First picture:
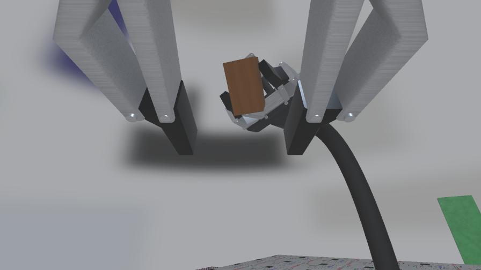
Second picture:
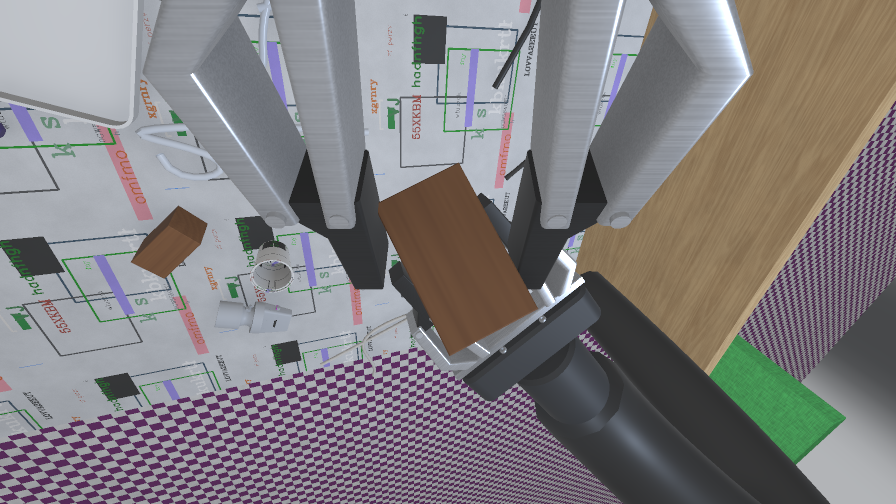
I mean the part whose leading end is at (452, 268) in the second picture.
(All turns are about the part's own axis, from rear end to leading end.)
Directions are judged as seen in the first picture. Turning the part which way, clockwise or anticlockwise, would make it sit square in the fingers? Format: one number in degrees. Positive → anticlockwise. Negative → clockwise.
27

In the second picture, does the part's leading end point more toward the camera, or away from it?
Away

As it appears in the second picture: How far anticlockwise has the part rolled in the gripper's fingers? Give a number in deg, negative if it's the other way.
27

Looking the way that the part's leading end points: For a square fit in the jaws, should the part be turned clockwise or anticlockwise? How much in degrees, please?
Clockwise, 27 degrees

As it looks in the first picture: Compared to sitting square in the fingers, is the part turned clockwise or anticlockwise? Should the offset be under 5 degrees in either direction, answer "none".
Clockwise
